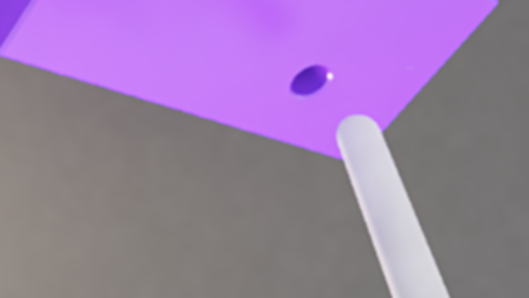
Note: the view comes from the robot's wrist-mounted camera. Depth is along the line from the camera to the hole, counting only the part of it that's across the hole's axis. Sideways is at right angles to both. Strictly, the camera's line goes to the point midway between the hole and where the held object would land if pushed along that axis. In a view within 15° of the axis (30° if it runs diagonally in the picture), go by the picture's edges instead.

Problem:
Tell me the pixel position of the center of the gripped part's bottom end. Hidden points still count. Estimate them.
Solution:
[352, 121]
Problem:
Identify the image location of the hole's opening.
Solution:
[310, 82]
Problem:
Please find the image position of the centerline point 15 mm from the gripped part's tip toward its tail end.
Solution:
[382, 198]
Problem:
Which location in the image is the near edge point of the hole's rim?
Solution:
[302, 71]
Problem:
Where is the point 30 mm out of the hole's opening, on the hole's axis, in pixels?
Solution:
[411, 222]
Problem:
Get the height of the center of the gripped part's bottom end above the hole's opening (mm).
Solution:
12.0 mm
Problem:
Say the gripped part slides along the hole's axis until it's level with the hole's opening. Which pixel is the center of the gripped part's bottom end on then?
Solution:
[315, 70]
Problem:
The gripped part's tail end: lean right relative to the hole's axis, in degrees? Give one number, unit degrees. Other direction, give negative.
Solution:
-12
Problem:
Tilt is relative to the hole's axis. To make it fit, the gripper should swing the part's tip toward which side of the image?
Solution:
Left
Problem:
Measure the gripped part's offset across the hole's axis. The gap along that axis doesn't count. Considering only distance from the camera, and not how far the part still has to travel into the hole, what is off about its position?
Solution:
It is too close to the camera
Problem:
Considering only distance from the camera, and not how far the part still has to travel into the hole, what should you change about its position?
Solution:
Move it farther from the camera
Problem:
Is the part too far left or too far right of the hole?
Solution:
right
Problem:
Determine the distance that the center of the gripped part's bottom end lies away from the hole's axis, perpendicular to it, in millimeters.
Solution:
2.5 mm
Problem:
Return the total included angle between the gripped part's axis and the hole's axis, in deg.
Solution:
14°
